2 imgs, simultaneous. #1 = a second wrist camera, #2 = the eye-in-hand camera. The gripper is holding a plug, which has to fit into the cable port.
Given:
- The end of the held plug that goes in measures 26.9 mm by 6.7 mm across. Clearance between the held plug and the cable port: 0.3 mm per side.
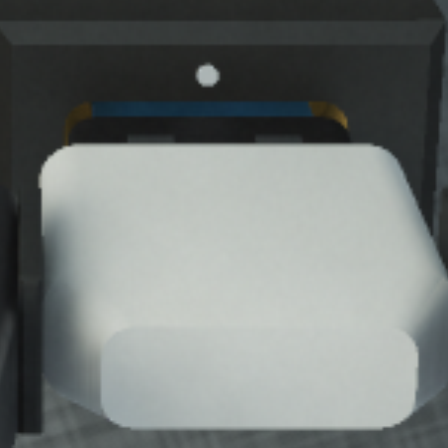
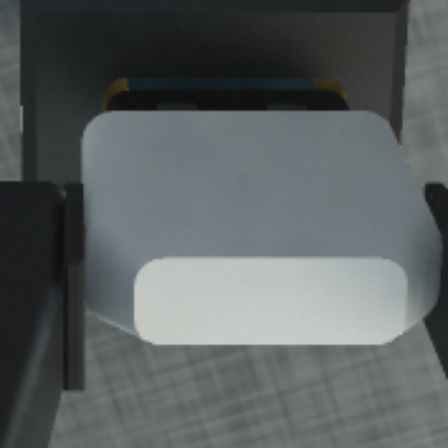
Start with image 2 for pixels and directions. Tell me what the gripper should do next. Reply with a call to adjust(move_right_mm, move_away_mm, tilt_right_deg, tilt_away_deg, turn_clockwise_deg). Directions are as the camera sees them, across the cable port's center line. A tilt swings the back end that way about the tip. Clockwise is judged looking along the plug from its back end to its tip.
adjust(0.0, 0.0, 0, 0, 0)
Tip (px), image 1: (208, 148)
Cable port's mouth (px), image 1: (205, 136)
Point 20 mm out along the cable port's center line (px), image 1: (228, 233)
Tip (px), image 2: (226, 116)
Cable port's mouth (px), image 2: (224, 107)
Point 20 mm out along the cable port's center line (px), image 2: (241, 184)
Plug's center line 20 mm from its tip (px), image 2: (245, 196)
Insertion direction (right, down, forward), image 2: [0.00, -0.27, 0.96]
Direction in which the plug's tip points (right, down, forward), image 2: [0.00, -0.27, 0.96]
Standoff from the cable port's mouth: 2.7 mm
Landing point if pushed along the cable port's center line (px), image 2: (224, 107)
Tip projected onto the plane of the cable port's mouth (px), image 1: (205, 136)
